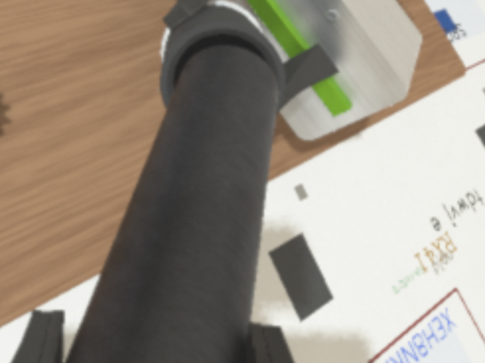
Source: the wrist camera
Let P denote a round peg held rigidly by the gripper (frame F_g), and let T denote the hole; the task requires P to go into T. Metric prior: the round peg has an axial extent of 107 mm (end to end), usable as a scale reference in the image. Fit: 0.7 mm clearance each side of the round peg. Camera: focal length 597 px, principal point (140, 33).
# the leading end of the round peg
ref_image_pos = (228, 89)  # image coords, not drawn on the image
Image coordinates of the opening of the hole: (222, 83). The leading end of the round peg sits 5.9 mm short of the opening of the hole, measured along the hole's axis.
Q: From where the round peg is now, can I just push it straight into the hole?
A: No. Swing the round peg's back end 11° to the right and 18° toward the top of the picture, pivoting on its tip. Move the round peg 1.4 mm to the left. Then guide it straight in.
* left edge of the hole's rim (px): (172, 83)
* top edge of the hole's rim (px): (223, 34)
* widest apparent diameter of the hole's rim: 100 px
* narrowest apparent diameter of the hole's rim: 96 px
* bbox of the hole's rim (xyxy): [172, 34, 272, 131]
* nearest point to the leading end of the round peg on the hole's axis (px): (223, 88)
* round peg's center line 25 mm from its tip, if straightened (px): (235, 110)
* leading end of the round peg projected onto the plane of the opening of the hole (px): (226, 84)
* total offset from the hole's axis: 1.4 mm
